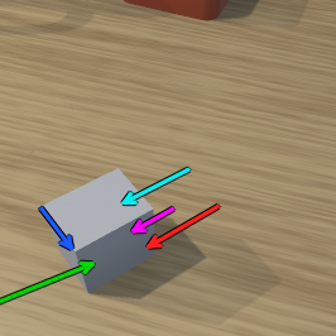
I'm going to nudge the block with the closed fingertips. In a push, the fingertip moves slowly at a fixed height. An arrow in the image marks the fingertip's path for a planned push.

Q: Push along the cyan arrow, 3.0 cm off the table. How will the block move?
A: It slides along with almost no turn.
